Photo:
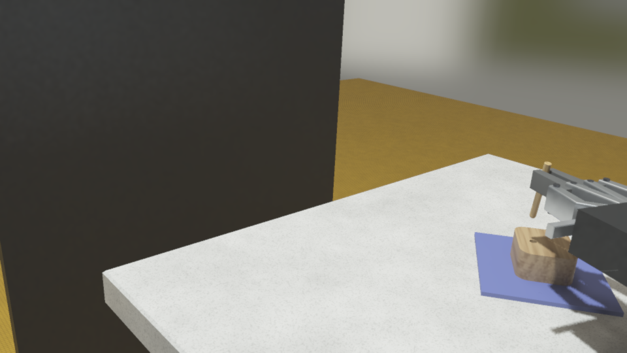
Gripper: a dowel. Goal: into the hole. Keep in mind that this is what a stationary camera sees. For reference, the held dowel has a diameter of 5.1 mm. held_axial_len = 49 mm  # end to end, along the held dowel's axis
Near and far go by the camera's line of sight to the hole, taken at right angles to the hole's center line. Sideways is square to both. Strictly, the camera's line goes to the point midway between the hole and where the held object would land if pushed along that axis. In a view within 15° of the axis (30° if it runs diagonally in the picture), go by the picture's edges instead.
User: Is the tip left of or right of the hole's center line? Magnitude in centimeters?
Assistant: Left, 0.41 cm
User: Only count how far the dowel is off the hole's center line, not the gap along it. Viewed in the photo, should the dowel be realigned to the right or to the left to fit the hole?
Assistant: Right
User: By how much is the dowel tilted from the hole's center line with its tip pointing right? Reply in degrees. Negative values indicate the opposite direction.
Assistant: -4
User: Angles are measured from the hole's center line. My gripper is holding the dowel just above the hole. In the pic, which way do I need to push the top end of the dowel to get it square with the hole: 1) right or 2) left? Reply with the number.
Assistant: 2
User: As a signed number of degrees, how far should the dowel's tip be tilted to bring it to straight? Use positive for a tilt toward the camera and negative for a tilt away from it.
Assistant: +10°
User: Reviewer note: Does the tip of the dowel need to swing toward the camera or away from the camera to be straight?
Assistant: The tip needs to swing 10° toward the camera.
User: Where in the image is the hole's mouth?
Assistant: [533, 241]
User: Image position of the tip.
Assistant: [532, 217]
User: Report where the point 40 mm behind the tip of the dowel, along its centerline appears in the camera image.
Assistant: [544, 173]
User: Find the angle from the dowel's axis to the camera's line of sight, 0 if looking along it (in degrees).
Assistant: 59°
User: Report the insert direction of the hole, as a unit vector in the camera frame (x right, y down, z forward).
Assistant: [-0.04, 0.94, 0.34]
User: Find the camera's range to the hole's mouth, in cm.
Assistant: 48.1 cm
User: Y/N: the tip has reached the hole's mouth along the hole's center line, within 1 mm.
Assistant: No
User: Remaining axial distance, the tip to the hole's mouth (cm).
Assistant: 2.03 cm
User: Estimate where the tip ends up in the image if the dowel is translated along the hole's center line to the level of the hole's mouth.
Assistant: [527, 240]
